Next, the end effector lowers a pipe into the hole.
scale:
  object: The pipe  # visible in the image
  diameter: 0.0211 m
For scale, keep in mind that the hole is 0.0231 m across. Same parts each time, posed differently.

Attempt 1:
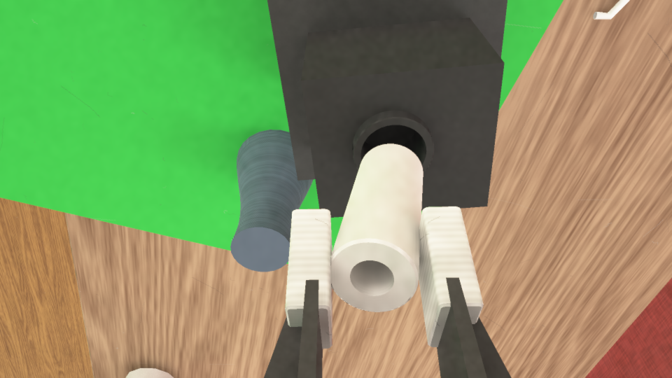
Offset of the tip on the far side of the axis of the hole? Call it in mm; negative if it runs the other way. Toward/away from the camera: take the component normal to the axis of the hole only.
-0.5
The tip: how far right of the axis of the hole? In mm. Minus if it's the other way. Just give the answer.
-2.1

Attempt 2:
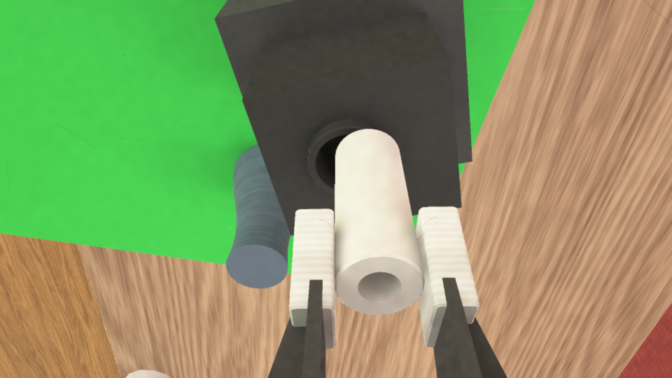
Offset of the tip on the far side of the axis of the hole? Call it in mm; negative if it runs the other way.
-4.2
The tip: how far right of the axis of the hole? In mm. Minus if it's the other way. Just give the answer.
+6.2
